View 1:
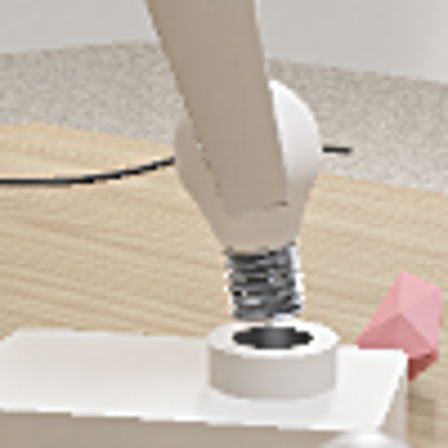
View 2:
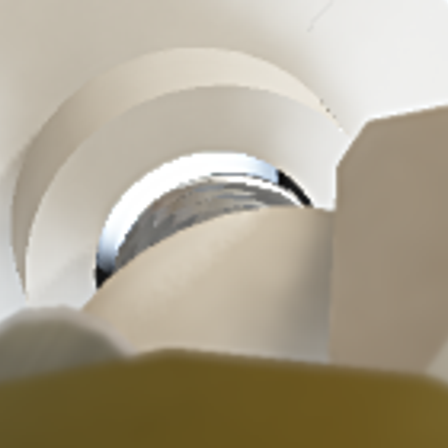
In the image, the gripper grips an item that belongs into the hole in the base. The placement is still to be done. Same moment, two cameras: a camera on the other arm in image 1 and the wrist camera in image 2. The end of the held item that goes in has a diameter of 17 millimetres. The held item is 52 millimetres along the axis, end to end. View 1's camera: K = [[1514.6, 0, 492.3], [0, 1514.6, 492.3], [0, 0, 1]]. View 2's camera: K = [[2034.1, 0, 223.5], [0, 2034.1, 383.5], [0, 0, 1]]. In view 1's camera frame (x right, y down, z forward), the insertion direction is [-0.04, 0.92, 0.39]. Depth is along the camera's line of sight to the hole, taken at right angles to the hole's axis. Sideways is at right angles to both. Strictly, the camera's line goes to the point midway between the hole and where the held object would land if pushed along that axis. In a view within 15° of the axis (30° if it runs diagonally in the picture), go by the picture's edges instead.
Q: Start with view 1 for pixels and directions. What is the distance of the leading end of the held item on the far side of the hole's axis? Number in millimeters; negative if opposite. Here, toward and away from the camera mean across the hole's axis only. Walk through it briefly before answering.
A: View 1: leading end at (268, 314), hole at (272, 337)
View 2: leading end at (221, 275), hole at (211, 265)
Let g be the gap along the axis, d the offset away from view 1's camera, and s the offset to the right in view 1
s ≈ -1.0 mm
In view 1 it looks 5.2 mm out along the axis: 0.96 g + 0.29 d = 5.2
In view 2 it looks 0.3 mm across the axis (right is positive): 0.87 d + 0.48 s = 0.3
Solving: g = 5.1 mm, d = 0.9 mm
=> 0.9
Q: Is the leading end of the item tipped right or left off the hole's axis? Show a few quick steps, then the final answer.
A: Leading end at (268, 314)
20 mm back along its center line: (257, 226)
If it were straight, that would be at (267, 226)
The difference has a component of 9.9 px left
At about 4.59 px/mm, that's 9.9 / 4.59 = 2.2 mm
Its back end leans asin(2.2 / 20) = 6° that way, so its leading end points right
=> Right
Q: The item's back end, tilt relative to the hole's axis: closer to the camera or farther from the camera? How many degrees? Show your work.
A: If it were straight, the item would be seen about 74° from end-on
It's seen about 74° from end-on
Its back end leans 74 - 74 = 0°
=> 0°
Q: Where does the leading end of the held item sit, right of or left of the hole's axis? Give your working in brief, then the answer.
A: Leading end at (268, 314), hole at (272, 337)
Gap along the axis ≈ 5.2 mm
Pushed straight in, it lands at (268, 336)
Its miss has a component of 4.3 px left
Scale that way ≈ 4.46 px/mm
Offset = 4.3 / 4.46 = 1.0 mm
=> Left
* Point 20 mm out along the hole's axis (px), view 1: (271, 250)
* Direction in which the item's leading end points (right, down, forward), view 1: [0.06, 0.91, 0.40]
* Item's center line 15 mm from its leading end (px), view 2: (246, 346)
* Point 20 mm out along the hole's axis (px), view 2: (268, 372)
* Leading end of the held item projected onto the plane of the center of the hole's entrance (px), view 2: (208, 250)
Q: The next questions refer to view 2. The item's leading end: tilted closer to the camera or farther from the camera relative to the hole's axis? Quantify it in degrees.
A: Farther, 5°
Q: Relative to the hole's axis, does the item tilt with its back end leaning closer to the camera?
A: Yes
